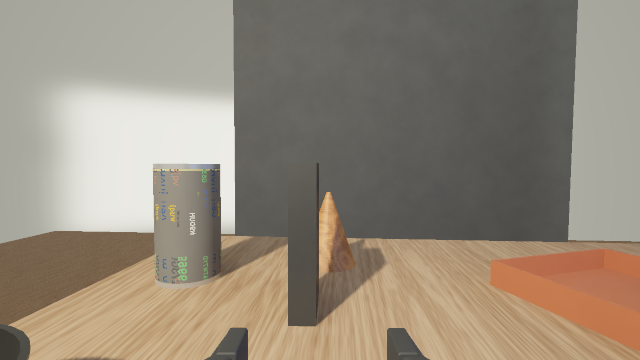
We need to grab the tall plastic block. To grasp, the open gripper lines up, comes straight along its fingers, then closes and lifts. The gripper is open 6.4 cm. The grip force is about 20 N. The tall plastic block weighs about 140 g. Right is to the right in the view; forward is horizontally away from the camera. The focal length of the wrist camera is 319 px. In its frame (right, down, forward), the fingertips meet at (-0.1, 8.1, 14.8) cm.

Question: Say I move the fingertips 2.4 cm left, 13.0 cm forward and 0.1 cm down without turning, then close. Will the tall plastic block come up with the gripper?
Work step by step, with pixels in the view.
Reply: Open fingertips: (254, 266) and (328, 267)
Their height above the table: 3.3 cm
Way in: clear.
The fingers overlap it by 3.9 cm from their tips.
Width at the pads: 2.0 cm
Once gripped, the pads press on it head-on.
Weight: about 140 g
Center of mass: (305, 236)
The pads can hold that.
Answer: Yes

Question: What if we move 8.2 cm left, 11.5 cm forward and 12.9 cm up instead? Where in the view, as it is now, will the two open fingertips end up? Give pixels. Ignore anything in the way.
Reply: (176, 111) and (256, 112)

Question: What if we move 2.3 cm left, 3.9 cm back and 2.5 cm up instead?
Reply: (155, 350) and (344, 350)

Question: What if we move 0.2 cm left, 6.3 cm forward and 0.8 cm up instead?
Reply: (266, 285) and (363, 286)

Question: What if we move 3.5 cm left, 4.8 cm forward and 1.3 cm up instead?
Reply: (209, 285) and (313, 285)

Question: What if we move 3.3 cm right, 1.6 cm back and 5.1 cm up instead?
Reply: (320, 255) and (477, 255)

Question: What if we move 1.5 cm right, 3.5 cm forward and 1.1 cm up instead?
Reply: (288, 298) and (400, 299)

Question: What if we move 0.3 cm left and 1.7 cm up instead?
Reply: (240, 318) and (379, 318)

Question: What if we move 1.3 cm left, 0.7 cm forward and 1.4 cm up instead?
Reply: (224, 318) and (357, 318)
